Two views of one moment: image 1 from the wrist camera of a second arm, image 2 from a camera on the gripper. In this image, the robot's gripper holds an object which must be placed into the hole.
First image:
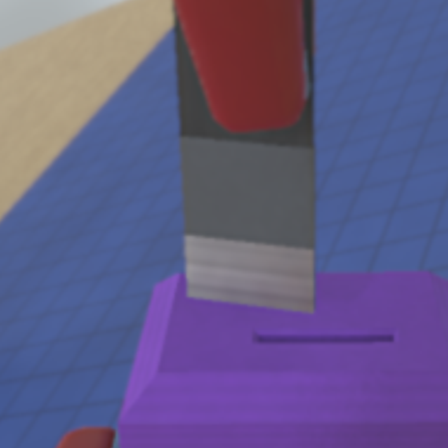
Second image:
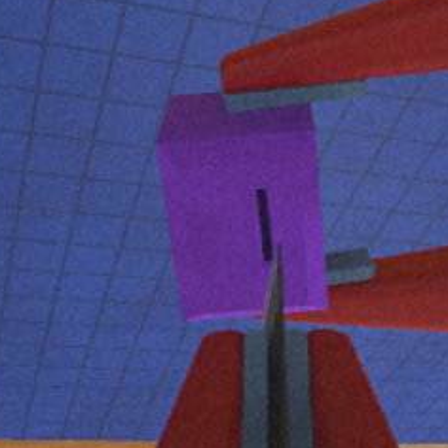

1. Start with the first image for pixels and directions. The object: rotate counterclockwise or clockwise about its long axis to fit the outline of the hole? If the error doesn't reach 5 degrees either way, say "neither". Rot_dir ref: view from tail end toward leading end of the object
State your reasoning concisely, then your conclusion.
Across its leading end, its midline runs from (189, 294) to (314, 310)
Matched to the hole, that would run from (185, 302) to (316, 302)
So it's rolled about 15° clockwise
=> counterclockwise

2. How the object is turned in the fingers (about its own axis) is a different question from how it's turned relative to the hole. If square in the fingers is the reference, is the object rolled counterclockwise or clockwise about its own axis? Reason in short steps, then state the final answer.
Across its leading end, its midline runs from (189, 294) to (314, 310)
Square in the fingers, that would run from (186, 300) to (316, 304)
So it's rolled about 11° clockwise
=> clockwise

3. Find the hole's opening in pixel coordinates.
(326, 335)

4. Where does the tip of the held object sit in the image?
(251, 302)

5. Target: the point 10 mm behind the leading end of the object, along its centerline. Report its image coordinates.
(246, 140)

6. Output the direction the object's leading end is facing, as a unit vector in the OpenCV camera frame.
[0.00, 0.92, 0.39]

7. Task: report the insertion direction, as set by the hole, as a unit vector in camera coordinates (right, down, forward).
[0.00, 0.92, 0.39]

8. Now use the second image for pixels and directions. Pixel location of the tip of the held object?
(271, 277)

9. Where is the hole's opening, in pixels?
(264, 226)

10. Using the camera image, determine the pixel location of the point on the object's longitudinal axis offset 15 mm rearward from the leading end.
(274, 378)

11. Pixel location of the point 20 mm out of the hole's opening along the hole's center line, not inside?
(266, 354)

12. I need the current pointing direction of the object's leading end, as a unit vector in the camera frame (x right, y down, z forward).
[-0.02, -0.36, 0.93]

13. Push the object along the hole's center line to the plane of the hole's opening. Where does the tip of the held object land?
(271, 264)

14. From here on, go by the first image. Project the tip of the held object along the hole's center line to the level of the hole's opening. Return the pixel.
(252, 338)

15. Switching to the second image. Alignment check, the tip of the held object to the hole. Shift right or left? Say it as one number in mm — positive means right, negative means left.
-0.6

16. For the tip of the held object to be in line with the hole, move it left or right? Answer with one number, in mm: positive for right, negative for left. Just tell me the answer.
-0.6
